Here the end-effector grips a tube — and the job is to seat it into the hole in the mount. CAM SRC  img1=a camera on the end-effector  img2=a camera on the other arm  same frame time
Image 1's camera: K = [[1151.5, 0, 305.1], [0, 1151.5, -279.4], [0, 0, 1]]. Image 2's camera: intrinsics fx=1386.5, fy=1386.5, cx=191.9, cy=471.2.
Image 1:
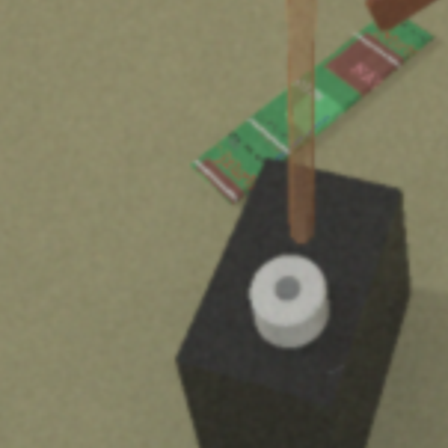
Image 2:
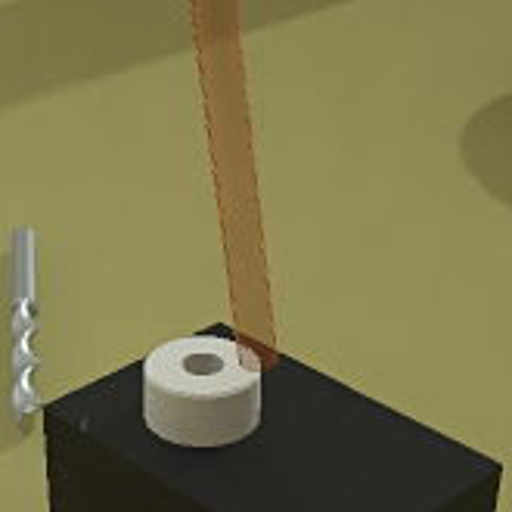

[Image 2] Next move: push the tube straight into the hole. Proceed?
No. Tilt the tube's tail end 7.9 degrees right and 2.8 degrees away from the camera, pivoting on its lower end. Shift the tube 6 mm left and 6 mm away from the camera. Then slide it straight in.

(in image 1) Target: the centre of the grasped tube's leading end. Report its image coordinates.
(301, 232)

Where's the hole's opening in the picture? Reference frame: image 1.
(287, 288)

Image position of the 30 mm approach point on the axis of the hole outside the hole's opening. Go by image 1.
(267, 177)

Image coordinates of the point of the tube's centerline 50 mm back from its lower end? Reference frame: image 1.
(301, 58)

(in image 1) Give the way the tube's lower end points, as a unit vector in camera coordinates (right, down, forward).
[0.00, 0.80, 0.59]

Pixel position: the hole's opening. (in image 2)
(202, 364)

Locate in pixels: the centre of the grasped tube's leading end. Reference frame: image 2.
(258, 360)

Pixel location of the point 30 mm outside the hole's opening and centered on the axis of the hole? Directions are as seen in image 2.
(205, 107)

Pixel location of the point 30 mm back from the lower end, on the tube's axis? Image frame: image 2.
(225, 96)

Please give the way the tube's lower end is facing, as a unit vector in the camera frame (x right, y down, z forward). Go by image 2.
[0.13, 0.78, 0.61]

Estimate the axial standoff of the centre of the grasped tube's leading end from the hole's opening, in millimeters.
4 mm

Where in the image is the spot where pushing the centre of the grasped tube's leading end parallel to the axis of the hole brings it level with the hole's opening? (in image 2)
(257, 393)

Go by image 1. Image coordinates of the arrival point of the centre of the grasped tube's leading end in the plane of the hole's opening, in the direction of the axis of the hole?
(304, 246)

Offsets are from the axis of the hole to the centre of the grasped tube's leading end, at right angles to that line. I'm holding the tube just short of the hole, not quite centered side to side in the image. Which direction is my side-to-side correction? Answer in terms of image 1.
Leftward.
